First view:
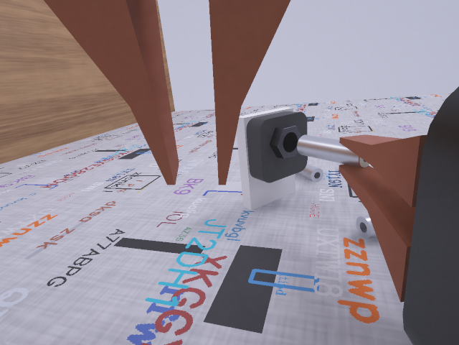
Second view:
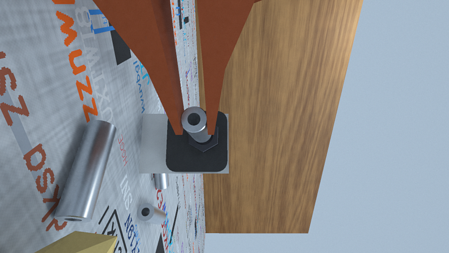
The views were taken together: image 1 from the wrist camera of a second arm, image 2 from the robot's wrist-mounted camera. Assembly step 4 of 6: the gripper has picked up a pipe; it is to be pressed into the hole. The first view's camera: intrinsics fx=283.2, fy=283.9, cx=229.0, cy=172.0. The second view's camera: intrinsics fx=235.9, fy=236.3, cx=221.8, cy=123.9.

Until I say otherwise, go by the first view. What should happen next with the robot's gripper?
It's lined up and straight, so guide it straight in.

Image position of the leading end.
x=304, y=144

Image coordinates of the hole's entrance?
x=290, y=142

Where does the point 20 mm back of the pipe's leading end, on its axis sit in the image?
x=324, y=148

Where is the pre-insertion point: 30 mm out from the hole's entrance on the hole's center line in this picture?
x=319, y=147

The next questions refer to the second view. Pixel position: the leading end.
x=201, y=132

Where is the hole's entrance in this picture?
x=203, y=135

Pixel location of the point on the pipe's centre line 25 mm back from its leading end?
x=198, y=127

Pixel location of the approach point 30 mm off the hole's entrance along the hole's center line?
x=200, y=129

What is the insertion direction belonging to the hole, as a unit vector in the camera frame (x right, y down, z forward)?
[0.00, 0.19, 0.98]

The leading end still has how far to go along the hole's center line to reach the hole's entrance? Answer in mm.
15.0 mm

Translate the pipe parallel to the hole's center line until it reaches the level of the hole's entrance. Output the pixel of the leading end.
x=203, y=135

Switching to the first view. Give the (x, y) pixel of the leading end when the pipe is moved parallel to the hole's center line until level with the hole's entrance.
x=290, y=142

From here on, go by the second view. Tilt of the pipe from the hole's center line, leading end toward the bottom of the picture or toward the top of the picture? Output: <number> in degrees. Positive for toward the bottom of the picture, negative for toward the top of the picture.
0

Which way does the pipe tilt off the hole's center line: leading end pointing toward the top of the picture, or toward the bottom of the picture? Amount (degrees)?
0°
